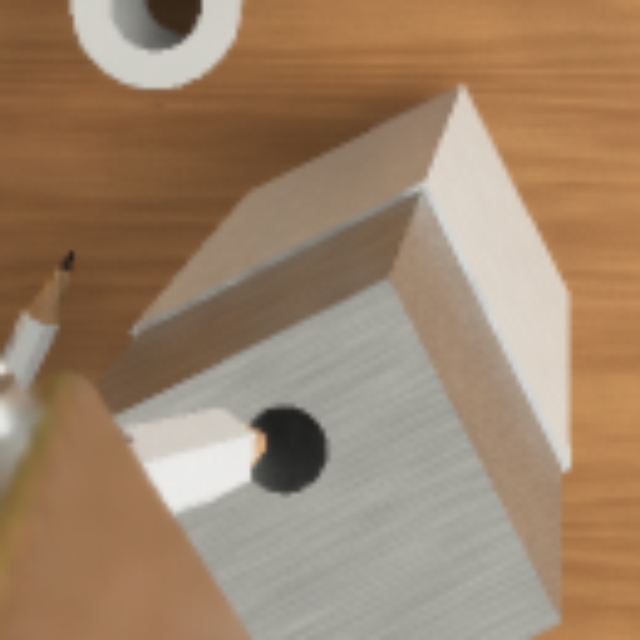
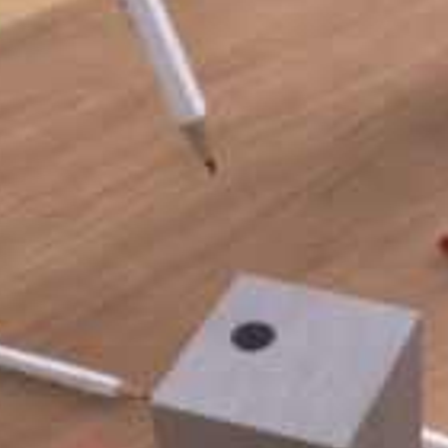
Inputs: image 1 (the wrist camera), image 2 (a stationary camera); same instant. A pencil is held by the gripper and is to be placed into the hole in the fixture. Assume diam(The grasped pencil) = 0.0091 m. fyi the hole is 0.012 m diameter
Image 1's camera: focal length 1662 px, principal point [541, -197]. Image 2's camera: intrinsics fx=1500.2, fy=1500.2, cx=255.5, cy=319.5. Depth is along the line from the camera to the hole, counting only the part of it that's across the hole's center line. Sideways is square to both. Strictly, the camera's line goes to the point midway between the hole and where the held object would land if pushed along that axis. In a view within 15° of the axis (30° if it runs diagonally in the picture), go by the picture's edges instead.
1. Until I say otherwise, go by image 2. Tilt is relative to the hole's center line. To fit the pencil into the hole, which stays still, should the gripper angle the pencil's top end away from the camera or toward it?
Angle the top end 8 degrees toward the camera.
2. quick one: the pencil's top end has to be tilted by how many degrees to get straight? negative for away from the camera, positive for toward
+8°
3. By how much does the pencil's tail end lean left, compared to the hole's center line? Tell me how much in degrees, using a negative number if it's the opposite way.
16
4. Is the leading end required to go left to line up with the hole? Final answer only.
No
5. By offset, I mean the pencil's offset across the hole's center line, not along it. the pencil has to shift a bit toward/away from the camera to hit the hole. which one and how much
toward, 16.2 mm
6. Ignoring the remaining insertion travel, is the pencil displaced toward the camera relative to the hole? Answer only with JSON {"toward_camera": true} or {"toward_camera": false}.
{"toward_camera": false}
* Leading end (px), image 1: [266, 439]
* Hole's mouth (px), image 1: [284, 449]
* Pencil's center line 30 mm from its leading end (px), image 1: [168, 467]
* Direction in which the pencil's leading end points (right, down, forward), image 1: [0.16, 0.28, 0.95]
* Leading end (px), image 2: [214, 172]
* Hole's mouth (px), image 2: [253, 336]
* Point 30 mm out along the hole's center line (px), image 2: [243, 243]
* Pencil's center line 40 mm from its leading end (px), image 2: [152, 31]
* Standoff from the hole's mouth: 41.1 mm
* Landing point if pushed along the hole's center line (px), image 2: [228, 300]
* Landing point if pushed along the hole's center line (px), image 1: [319, 330]
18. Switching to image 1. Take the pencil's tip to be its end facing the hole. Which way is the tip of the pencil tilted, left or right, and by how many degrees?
Right, 14 degrees
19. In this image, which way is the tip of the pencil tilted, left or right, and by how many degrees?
Right, 14 degrees
